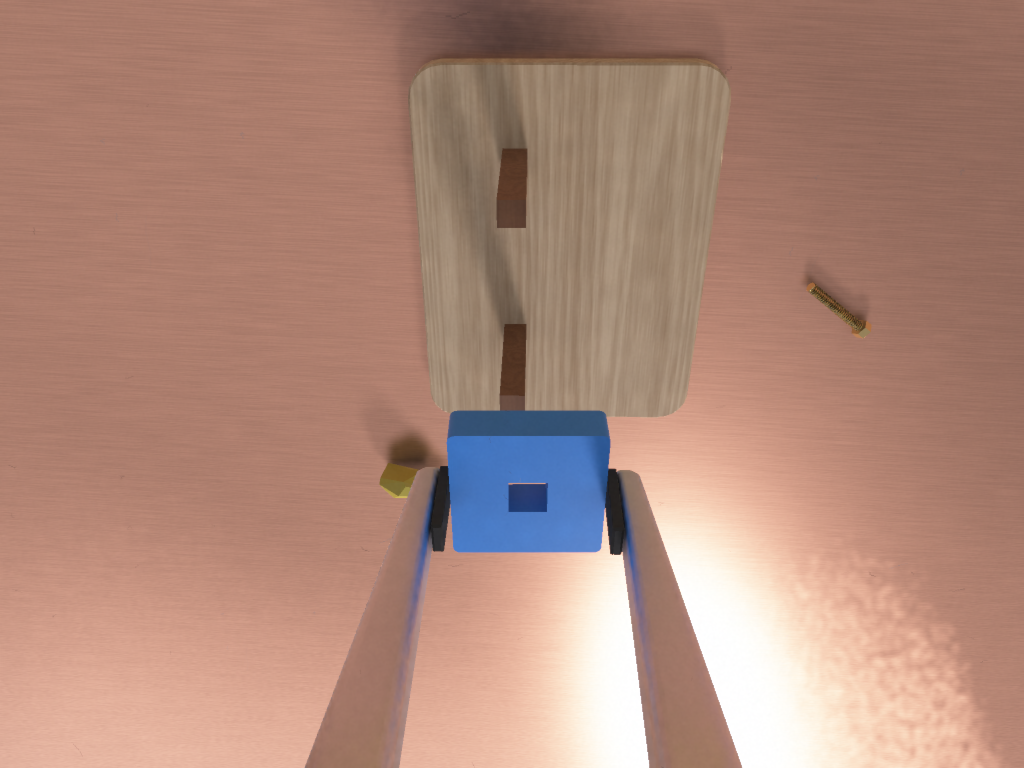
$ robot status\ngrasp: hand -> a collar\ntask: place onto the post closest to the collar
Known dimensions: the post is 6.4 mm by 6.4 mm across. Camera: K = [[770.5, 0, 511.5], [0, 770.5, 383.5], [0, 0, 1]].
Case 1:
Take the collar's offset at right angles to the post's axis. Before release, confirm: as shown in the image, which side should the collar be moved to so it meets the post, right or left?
Left
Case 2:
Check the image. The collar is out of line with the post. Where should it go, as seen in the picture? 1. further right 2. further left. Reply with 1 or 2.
2
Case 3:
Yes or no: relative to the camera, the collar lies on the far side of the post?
No
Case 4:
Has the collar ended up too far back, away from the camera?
No
